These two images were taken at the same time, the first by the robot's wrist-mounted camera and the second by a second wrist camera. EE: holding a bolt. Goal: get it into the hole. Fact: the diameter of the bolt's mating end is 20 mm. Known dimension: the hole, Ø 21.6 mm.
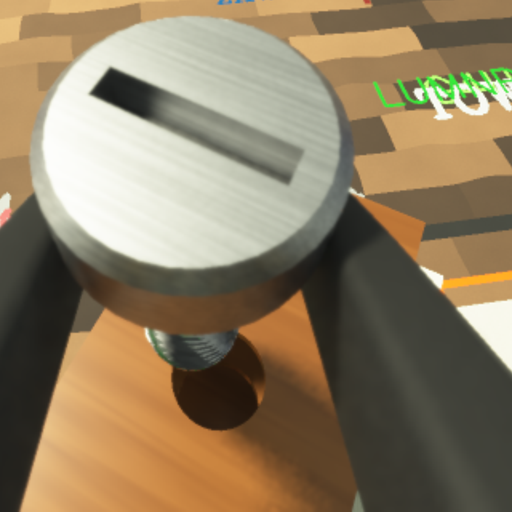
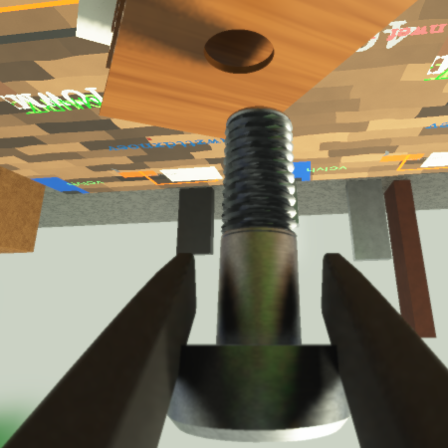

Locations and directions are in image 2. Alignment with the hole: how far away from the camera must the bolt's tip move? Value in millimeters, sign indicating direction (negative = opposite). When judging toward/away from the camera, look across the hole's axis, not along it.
-3.3

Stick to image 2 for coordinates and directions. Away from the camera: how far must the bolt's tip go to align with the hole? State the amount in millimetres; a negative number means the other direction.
-3.3

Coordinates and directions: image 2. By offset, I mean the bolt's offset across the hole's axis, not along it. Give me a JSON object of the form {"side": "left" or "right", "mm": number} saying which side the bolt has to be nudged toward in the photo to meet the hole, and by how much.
{"side": "left", "mm": 5.6}

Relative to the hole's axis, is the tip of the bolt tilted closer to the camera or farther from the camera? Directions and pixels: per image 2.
Farther

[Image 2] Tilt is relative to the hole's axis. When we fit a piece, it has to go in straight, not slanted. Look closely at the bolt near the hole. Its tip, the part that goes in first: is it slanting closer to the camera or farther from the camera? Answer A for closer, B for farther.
B

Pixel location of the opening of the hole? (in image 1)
(218, 375)

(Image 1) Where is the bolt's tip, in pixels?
(192, 319)

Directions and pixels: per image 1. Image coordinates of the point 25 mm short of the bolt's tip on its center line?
(192, 275)

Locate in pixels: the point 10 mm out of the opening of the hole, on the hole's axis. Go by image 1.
(218, 359)

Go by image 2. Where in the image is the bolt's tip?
(258, 123)

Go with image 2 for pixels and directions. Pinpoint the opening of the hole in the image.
(239, 53)

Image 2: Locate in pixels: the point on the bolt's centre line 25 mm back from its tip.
(258, 203)

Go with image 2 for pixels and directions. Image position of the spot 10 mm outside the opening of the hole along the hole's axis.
(239, 81)

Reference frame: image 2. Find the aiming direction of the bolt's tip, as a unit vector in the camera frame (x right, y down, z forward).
[0.00, -0.91, 0.42]

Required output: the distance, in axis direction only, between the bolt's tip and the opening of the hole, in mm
22.3

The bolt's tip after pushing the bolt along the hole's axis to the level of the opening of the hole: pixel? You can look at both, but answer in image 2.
(257, 60)

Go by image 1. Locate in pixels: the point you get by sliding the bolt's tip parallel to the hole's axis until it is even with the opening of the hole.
(194, 359)
